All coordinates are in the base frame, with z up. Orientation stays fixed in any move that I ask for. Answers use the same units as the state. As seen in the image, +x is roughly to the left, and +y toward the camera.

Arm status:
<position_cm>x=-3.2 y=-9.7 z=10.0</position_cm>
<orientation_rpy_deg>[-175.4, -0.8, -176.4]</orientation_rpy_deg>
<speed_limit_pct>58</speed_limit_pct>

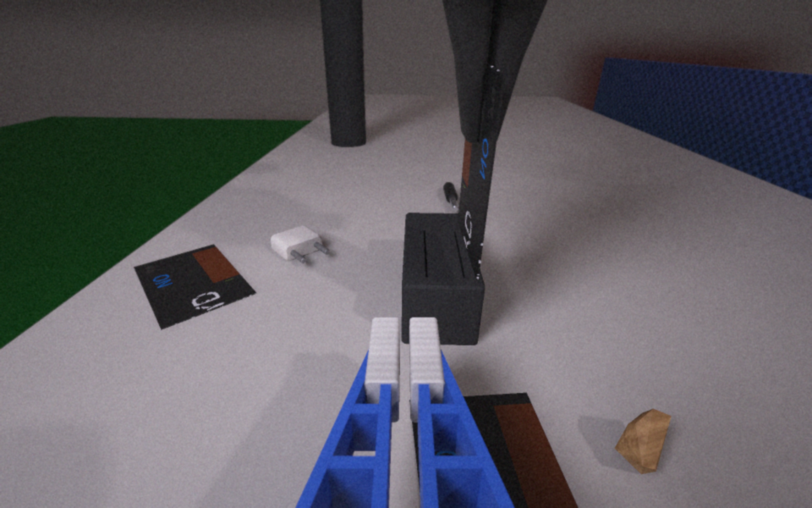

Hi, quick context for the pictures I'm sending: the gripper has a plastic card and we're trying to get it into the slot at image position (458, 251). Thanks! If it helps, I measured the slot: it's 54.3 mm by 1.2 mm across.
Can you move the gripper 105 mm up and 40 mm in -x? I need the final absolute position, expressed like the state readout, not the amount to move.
x=-7.2 y=-9.7 z=20.5
